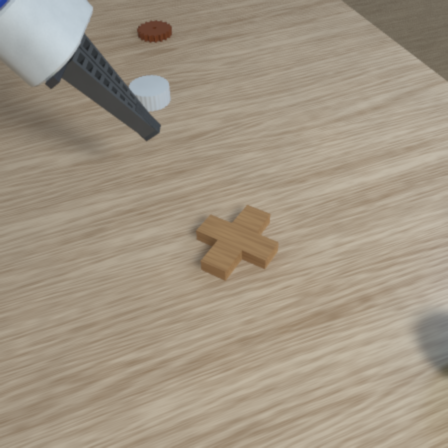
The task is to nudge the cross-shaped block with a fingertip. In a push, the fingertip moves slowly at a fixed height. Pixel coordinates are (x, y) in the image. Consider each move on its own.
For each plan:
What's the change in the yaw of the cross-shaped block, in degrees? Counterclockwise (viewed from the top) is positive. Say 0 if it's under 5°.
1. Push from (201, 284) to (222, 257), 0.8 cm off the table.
0
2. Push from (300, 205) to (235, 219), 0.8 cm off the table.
33
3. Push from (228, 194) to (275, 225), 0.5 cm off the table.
-37
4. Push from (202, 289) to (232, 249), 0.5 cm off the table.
0
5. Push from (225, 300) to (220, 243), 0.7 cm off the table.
-23
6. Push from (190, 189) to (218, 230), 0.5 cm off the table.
17
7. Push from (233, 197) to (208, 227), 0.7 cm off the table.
23
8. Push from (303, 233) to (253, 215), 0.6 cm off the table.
31
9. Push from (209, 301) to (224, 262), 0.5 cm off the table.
0
